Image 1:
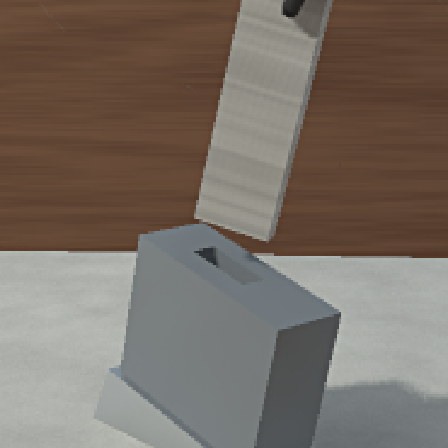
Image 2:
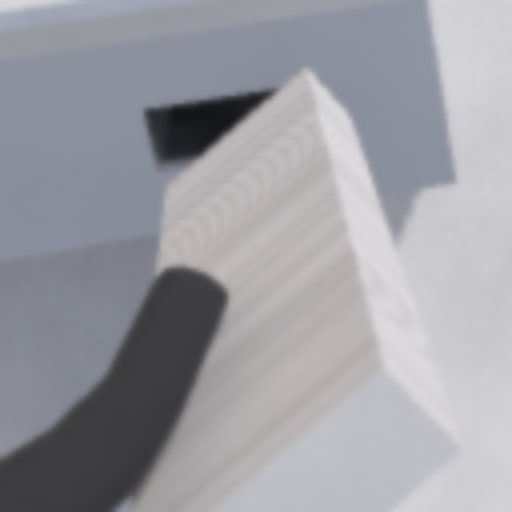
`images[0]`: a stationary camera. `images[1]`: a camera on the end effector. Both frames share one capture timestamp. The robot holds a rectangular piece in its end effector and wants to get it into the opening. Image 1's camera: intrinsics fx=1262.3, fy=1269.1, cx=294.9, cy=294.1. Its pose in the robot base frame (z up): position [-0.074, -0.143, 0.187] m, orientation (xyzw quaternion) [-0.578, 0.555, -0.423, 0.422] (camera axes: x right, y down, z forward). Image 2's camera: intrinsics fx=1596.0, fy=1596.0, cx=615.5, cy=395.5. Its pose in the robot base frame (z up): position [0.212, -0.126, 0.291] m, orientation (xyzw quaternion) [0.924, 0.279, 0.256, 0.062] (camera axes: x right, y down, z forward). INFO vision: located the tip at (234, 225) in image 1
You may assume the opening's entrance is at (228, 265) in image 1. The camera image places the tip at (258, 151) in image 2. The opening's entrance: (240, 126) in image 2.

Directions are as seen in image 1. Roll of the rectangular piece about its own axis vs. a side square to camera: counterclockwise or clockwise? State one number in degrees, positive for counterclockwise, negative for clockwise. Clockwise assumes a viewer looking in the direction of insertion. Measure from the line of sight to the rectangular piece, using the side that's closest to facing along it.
-13.0
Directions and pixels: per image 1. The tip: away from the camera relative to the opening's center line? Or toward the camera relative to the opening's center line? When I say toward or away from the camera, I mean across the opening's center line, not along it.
away
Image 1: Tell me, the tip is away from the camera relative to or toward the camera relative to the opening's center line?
away
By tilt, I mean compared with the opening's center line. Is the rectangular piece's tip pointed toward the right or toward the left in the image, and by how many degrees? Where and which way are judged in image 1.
Toward the left, 2.9°
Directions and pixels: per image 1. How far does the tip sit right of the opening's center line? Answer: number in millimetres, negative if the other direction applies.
-0.2
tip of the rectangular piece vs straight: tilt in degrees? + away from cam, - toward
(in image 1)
-2.9°
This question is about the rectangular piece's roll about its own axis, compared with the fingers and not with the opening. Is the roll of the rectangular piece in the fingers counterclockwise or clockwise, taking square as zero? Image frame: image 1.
clockwise
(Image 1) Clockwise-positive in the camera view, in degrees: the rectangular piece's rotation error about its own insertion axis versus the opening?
-31.3°
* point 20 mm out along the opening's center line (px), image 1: (240, 198)
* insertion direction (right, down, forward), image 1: [-0.18, 0.88, 0.44]
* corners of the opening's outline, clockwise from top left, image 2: (142, 109), (322, 81), (334, 143), (157, 172)
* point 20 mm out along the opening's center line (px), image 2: (239, 154)
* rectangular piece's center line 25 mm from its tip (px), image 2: (264, 209)
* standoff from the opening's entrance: 10.9 mm
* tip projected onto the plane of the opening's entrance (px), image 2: (257, 136)
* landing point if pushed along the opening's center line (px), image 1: (228, 261)
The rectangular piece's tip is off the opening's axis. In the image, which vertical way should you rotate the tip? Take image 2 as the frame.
Down
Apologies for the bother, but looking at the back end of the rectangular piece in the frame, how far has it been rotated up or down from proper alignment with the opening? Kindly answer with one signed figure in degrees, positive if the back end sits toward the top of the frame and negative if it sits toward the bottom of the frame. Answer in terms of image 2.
-4.1°
